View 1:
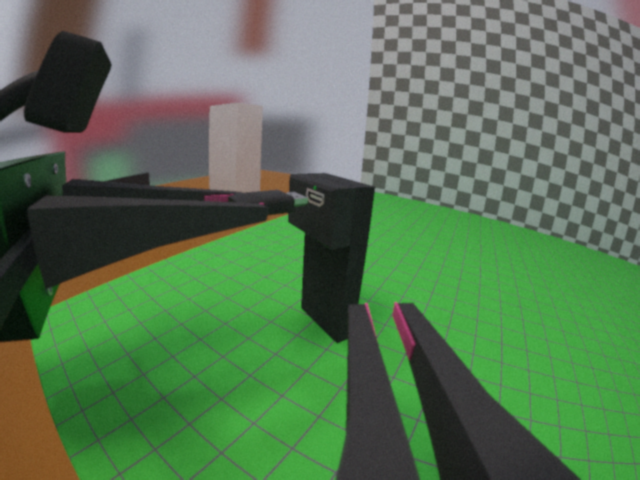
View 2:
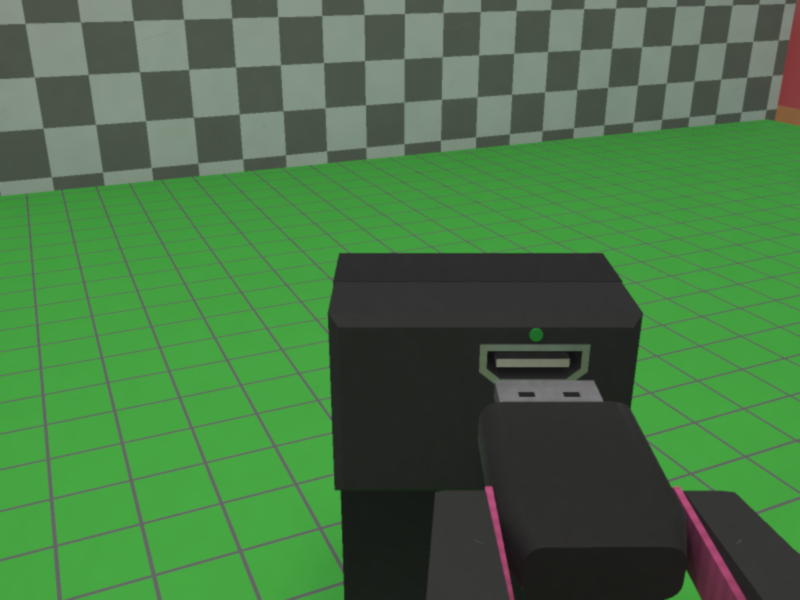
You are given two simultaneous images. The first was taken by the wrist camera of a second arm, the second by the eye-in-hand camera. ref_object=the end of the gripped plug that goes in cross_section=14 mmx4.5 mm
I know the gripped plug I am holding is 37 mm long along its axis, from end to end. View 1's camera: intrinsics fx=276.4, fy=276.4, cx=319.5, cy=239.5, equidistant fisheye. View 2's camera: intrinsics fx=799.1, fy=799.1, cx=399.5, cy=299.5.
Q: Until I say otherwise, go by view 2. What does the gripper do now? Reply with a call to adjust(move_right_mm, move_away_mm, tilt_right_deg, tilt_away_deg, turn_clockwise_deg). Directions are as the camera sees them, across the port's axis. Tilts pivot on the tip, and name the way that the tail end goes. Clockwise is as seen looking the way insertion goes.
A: adjust(0.0, -0.1, 0, 0, 0)
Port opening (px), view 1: (314, 197)
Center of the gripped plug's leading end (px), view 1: (301, 199)
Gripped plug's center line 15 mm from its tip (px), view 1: (274, 201)
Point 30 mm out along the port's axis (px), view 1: (262, 202)
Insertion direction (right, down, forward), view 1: [0.83, -0.15, 0.54]
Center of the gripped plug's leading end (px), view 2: (542, 393)
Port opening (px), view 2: (533, 365)
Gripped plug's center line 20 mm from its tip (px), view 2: (570, 476)
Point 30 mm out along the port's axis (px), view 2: (572, 483)
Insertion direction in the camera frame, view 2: [0.00, -0.39, 0.92]
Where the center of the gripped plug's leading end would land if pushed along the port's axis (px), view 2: (533, 366)
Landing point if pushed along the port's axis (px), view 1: (314, 197)
